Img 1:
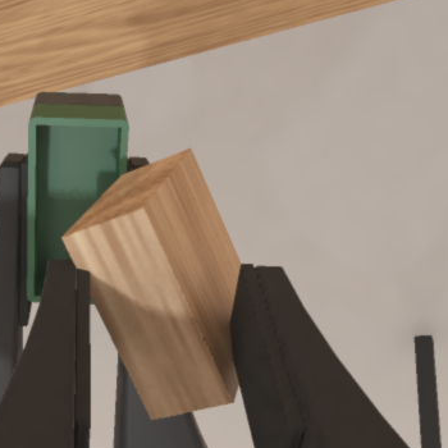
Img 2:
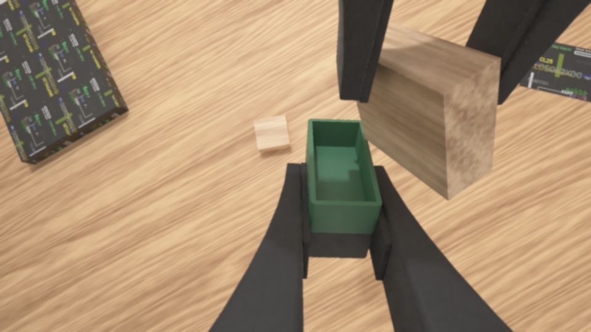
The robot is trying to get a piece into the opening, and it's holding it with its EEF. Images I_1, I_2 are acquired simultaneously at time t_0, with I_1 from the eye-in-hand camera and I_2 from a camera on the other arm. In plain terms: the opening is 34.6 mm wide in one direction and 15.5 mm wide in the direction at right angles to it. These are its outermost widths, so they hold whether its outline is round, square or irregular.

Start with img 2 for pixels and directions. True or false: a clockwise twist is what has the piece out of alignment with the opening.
False

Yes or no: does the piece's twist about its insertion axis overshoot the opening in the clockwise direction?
No

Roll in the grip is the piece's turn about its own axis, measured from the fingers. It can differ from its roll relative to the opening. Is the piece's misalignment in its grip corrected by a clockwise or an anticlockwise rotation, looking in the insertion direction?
Clockwise

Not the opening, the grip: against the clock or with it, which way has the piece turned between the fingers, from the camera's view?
against

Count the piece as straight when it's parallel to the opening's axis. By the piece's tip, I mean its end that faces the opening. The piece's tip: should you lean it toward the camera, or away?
toward

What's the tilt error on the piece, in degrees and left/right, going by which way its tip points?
18° right

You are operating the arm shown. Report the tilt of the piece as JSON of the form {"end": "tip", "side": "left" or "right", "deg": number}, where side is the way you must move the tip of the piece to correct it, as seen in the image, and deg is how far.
{"end": "tip", "side": "left", "deg": 18}

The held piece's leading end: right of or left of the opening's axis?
right

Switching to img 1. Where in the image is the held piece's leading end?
[191, 242]

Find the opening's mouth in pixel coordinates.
[75, 216]

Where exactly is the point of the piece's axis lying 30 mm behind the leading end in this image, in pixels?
[150, 316]

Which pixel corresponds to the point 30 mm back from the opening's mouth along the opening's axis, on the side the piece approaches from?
[74, 283]

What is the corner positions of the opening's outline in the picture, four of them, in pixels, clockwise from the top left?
[36, 124], [121, 127], [111, 298], [33, 296]

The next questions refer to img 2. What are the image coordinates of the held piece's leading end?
[421, 153]

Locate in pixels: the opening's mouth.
[340, 156]

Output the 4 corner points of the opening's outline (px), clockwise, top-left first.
[312, 121], [359, 122], [376, 201], [315, 200]

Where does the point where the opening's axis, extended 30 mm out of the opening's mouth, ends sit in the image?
[355, 59]

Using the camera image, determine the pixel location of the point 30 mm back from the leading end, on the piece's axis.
[411, 57]

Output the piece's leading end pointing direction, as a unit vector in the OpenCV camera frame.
[0.31, 0.69, 0.66]

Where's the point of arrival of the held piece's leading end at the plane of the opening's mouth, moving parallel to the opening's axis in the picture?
[417, 165]

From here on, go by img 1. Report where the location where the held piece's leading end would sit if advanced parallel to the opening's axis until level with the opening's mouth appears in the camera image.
[188, 233]
